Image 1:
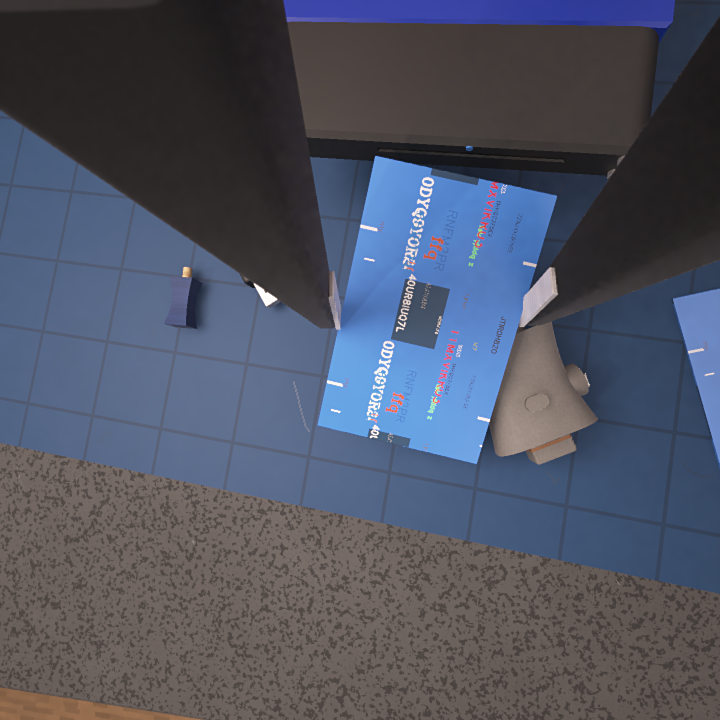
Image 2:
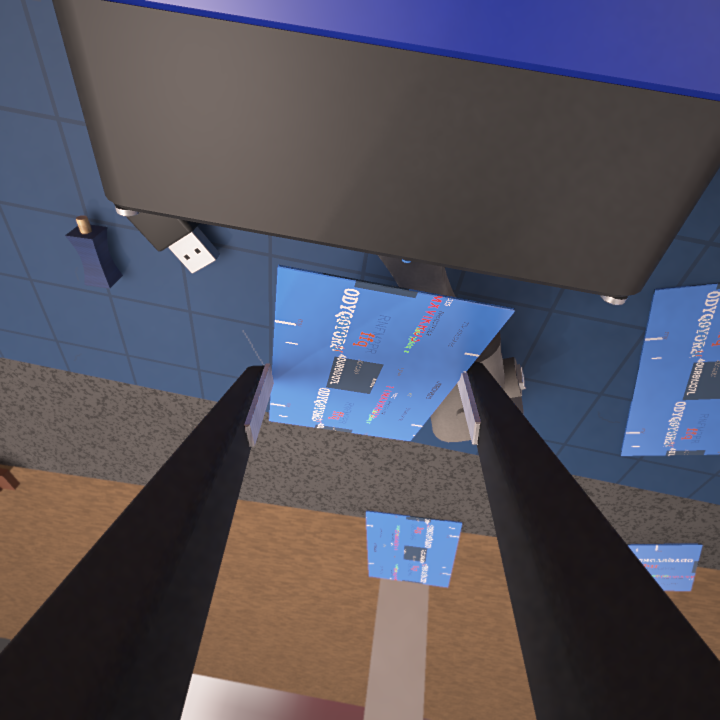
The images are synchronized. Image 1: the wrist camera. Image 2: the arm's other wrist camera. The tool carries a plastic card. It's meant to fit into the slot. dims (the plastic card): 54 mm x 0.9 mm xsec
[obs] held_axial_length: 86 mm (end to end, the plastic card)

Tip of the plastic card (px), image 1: (465, 175)
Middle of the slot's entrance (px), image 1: (468, 154)
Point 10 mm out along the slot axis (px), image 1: (464, 186)
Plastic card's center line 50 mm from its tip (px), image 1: (423, 340)
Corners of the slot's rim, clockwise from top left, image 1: (382, 148), (560, 159), (559, 161), (382, 150)
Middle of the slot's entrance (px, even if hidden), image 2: (408, 249)
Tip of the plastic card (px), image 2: (400, 288)
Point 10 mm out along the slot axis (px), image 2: (400, 288)
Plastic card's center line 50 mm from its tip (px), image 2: (358, 388)
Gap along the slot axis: 8.0 mm
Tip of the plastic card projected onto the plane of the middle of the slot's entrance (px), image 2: (406, 256)
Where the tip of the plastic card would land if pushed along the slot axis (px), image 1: (469, 149)
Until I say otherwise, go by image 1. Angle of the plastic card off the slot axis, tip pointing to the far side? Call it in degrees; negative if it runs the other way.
-15
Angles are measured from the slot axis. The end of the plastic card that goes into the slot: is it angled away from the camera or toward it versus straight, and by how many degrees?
Toward the camera, 15°
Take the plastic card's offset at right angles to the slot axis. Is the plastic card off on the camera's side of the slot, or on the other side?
the camera's side
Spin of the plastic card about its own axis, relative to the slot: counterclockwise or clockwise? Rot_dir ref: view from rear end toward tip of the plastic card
Clockwise
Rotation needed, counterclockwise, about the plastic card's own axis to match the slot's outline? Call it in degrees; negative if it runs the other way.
7
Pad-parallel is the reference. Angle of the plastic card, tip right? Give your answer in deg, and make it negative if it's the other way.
14
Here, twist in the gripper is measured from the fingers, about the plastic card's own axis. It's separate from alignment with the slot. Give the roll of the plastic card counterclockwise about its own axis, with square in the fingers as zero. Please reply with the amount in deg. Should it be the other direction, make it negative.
4
